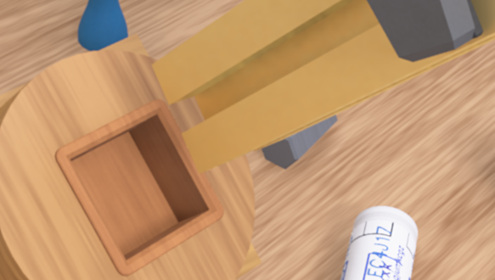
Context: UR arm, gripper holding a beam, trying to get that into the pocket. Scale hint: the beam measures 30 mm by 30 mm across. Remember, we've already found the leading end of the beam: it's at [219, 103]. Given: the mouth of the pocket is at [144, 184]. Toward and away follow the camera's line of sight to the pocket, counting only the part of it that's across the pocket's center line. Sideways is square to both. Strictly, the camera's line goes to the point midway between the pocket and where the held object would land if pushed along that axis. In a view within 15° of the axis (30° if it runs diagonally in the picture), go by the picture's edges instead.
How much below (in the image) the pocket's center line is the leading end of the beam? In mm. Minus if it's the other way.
-9.5

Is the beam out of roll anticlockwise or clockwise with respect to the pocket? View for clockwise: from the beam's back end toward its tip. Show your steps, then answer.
Across its tip, its midline runs from [196, 50] to [242, 156]
Matched to the pocket, that would run from [191, 52] to [247, 153]
So it's rolled about 6° clockwise
Answer: clockwise

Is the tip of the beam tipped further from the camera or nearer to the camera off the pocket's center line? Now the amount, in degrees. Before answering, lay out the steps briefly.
If it were straight, the beam would be seen about 36° from end-on
It's seen about 38° from end-on
Its back end leans 38 - 36 = 2° further from the camera, so its tip points nearer to the camera
Answer: nearer, 2 degrees

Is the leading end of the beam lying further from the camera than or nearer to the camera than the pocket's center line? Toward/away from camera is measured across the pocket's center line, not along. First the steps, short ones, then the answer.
Tip at [219, 103], pocket at [144, 184]
Gap along the axis ≈ 29.7 mm
Pushed straight in, it lands at [166, 133]
Its miss has a component of 43.6 px further from the camera
Scale that way ≈ 3.05 px/mm
Offset = 43.6 / 3.05 = 14.3 mm
Answer: further

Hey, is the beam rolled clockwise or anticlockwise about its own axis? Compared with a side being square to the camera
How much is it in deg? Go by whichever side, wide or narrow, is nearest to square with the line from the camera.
clockwise, 8 degrees

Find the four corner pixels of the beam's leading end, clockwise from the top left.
[151, 64], [238, 36], [283, 139], [199, 174]

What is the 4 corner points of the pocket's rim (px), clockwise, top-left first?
[71, 157], [159, 112], [211, 208], [128, 259]

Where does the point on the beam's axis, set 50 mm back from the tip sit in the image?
[341, 34]

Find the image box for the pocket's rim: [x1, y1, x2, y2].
[71, 112, 211, 259]

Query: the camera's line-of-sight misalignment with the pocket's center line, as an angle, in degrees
30 degrees

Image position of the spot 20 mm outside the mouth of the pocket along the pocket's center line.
[178, 166]

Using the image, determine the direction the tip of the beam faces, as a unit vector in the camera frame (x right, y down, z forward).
[-0.53, 0.25, 0.81]

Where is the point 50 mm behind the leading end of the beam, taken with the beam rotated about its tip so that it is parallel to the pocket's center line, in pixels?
[335, 36]
